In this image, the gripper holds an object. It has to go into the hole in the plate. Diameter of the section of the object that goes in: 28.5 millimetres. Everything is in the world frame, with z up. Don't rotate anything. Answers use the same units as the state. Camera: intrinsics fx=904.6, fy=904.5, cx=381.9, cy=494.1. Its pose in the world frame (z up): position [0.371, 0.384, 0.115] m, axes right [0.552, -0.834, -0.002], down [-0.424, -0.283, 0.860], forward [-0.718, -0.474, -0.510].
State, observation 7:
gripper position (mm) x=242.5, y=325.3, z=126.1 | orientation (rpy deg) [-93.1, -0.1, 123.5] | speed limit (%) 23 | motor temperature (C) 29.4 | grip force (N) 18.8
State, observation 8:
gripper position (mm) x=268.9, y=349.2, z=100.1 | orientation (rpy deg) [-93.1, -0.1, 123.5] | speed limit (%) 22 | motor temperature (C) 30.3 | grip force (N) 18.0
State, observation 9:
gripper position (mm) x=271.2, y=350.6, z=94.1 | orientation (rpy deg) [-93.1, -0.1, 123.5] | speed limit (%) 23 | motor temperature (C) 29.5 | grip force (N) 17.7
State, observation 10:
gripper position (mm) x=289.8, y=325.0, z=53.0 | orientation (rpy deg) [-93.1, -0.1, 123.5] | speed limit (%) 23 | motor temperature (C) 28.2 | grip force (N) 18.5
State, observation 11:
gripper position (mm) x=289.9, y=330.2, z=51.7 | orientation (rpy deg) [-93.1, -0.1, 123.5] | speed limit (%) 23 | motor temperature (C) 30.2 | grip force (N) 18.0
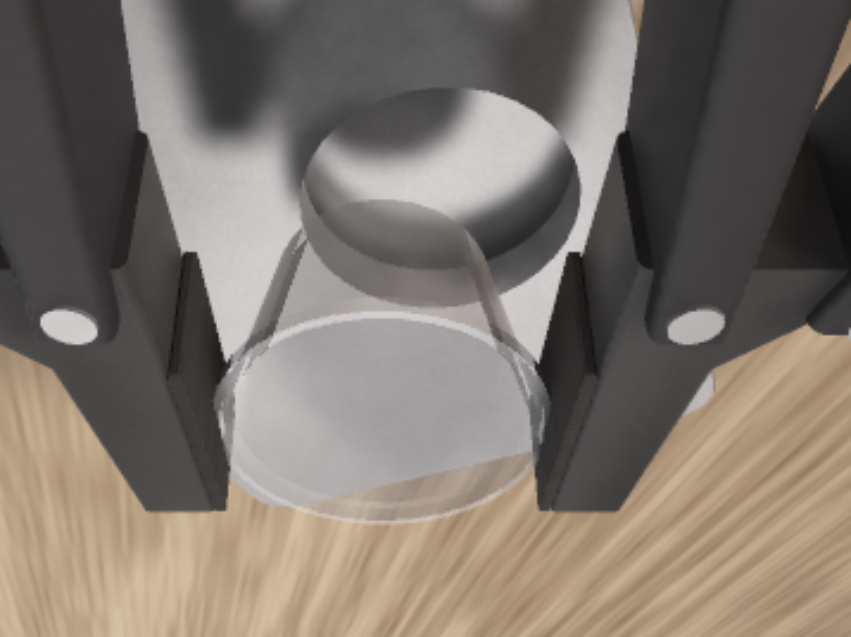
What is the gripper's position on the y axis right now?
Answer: 330.2 mm
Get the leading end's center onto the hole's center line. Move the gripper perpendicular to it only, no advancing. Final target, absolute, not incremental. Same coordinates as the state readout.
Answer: x=297.1, y=325.7, z=51.7
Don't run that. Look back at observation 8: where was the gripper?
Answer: x=268.9, y=349.2, z=100.1
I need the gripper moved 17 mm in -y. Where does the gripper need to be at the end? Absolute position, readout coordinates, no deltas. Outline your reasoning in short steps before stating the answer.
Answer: Now at x=289.9, y=330.2, z=51.7
Move by x=0.0, y=-17.0, z=0.0
x: 289.9 + 0.0 = 289.9
y: 330.2 - 17.0 = 313.2
z: 51.7 + 0.0 = 51.7
Answer: x=289.9, y=313.2, z=51.7
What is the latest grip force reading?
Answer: 18.0 N
